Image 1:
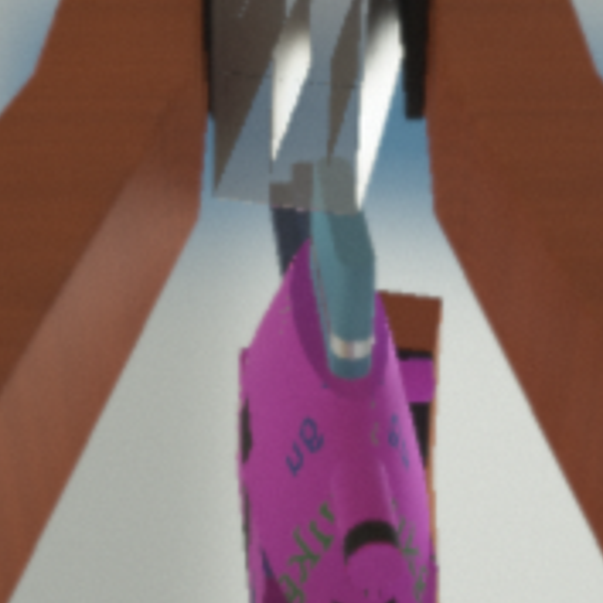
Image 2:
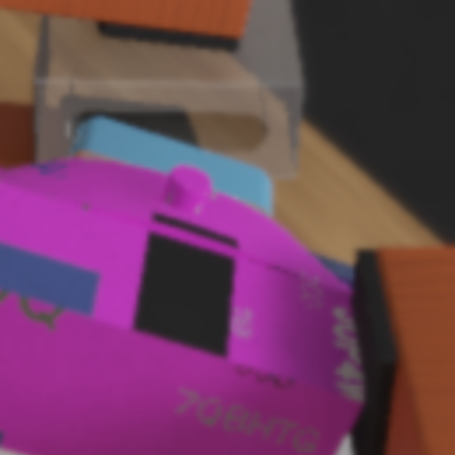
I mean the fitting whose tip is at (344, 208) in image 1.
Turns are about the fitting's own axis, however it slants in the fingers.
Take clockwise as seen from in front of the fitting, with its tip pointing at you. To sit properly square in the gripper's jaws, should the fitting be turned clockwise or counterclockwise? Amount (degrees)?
clockwise, 17°
